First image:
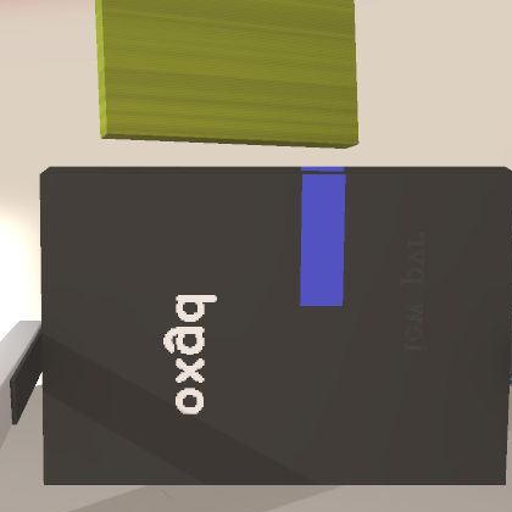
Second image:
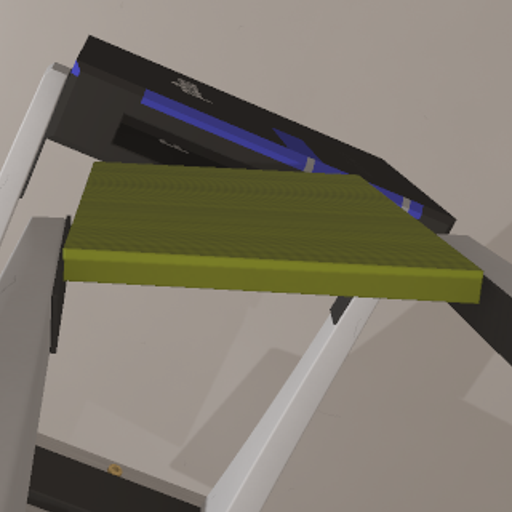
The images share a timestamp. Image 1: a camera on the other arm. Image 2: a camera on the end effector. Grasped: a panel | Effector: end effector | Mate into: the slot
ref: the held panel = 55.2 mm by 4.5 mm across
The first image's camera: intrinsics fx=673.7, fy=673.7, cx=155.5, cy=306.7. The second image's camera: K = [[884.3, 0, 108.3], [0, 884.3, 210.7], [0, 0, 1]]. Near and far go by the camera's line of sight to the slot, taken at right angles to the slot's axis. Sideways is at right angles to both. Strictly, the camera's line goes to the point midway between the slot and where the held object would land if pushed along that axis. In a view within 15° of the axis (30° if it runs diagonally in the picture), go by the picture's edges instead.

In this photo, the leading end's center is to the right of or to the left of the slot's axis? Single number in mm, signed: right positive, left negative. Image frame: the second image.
-3.0
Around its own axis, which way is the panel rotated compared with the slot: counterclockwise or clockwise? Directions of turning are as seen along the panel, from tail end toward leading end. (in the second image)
counterclockwise
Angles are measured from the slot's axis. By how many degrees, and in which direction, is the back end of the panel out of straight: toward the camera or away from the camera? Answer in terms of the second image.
3.6°, toward the camera
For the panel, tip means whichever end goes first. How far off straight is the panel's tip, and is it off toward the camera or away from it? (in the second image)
3.6°, away from the camera
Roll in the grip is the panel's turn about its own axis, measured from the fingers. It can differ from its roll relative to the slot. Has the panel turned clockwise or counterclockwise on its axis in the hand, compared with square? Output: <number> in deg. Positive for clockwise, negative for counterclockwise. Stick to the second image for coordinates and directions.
0.1
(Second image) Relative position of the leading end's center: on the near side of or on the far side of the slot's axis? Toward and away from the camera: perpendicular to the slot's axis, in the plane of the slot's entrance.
near side
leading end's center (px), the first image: [236, 141]
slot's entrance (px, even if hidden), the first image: [258, 170]
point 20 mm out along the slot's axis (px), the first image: [259, 69]
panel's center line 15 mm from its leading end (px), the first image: [233, 66]
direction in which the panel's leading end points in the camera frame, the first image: [0.04, 1.00, 0.03]
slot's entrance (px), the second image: [240, 179]
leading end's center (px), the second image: [224, 178]
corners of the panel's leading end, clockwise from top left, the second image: [93, 161], [358, 174], [355, 195], [93, 182]
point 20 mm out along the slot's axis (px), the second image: [253, 205]
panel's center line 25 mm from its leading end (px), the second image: [236, 203]
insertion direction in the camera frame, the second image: [0.02, -0.28, 0.96]
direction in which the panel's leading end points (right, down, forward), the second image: [0.04, -0.22, 0.97]
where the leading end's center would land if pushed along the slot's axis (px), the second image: [221, 172]
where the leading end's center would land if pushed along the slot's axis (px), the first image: [236, 170]
